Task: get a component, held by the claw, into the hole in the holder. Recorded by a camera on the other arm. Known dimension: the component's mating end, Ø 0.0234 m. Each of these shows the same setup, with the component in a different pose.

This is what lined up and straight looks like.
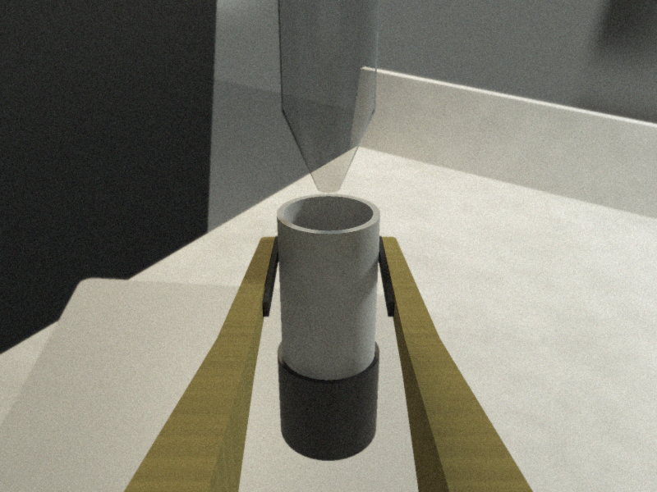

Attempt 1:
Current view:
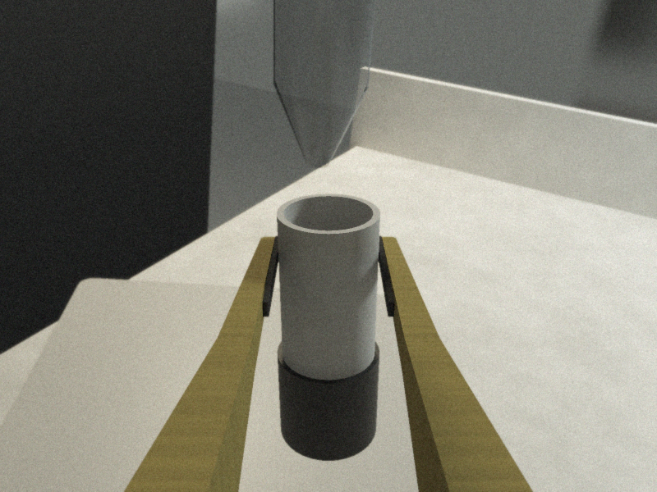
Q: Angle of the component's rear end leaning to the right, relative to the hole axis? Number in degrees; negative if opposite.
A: +3
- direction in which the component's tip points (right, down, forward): [-0.05, 0.87, 0.49]

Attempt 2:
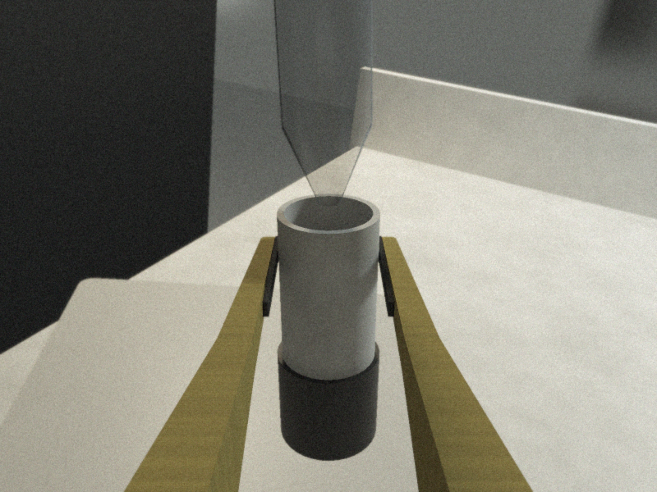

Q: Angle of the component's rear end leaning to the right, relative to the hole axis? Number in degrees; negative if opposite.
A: -2
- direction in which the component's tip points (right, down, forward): [0.03, 0.92, 0.39]

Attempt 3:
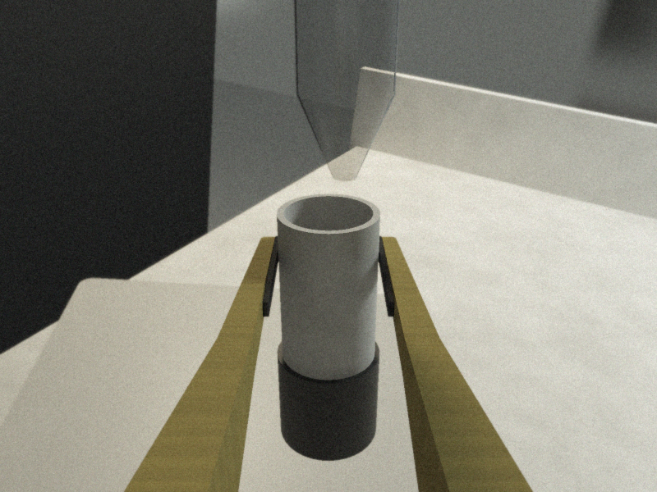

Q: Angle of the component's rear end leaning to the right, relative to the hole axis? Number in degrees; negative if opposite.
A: 0
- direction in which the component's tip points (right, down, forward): [0.00, 0.90, 0.44]

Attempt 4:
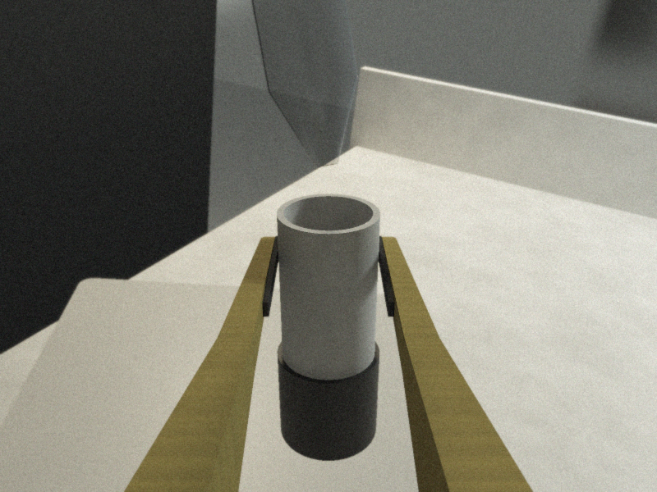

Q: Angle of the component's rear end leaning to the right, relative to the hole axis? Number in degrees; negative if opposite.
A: -10
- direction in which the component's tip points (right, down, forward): [0.17, 0.97, 0.17]
